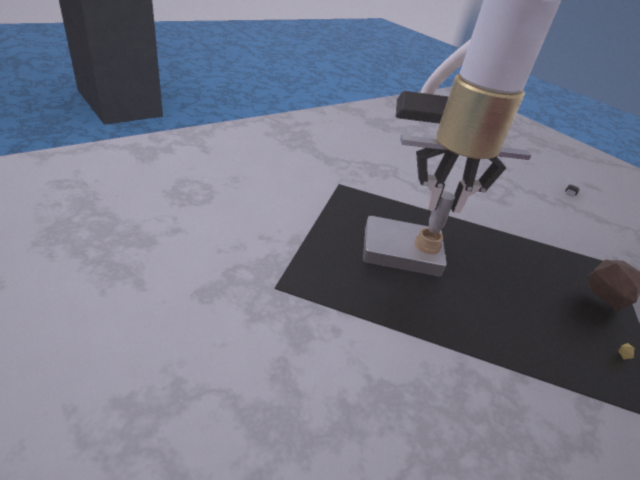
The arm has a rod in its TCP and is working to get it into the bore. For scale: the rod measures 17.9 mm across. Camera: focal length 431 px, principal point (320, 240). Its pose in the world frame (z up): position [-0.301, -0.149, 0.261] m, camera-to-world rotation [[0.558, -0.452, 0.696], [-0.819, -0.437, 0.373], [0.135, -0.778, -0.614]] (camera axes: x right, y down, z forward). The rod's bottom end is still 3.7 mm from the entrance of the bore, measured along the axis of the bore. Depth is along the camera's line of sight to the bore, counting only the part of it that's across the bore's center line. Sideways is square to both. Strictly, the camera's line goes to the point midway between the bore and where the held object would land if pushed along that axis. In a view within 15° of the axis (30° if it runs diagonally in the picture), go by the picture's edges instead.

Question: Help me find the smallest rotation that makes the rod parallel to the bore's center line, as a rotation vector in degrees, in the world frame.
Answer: [1, -1, 0]
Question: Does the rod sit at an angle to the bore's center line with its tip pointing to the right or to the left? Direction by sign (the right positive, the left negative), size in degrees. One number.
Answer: 1
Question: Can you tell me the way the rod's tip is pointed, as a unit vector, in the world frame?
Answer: [-0.02, -0.02, -1.00]
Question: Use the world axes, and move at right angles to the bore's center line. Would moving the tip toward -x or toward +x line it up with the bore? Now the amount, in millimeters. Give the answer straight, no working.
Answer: 4.0 mm -x
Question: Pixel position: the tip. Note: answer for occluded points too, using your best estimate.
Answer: (434, 230)
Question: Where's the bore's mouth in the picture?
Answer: (431, 234)
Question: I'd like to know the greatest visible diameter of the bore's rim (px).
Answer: 19
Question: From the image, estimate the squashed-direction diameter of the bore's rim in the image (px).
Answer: 10
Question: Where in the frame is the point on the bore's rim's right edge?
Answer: (440, 237)
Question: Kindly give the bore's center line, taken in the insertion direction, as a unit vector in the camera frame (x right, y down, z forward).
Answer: [-0.14, 0.78, 0.61]
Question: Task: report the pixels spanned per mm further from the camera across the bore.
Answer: 0.5
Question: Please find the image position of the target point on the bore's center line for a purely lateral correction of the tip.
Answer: (432, 232)
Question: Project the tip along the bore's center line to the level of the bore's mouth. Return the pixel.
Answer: (433, 233)
